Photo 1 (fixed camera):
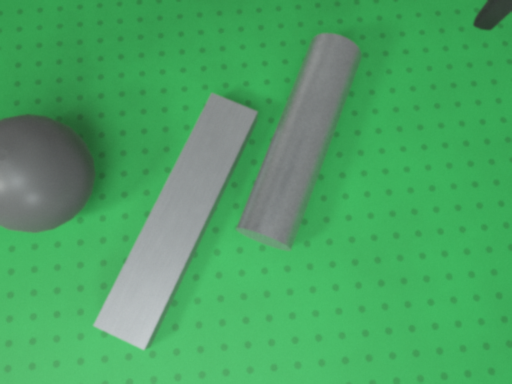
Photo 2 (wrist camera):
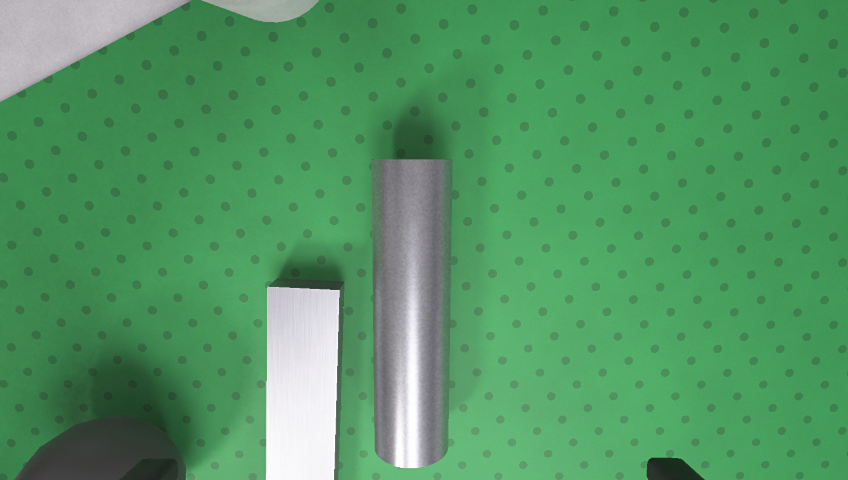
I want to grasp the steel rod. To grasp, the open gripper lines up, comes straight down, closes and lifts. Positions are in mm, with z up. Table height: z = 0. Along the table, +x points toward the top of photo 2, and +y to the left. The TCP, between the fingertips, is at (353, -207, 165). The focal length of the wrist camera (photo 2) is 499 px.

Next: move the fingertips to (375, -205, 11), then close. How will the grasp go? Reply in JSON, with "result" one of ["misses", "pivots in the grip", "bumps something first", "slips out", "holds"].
{"result": "pivots in the grip"}

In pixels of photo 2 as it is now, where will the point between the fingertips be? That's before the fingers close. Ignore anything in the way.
(411, 240)
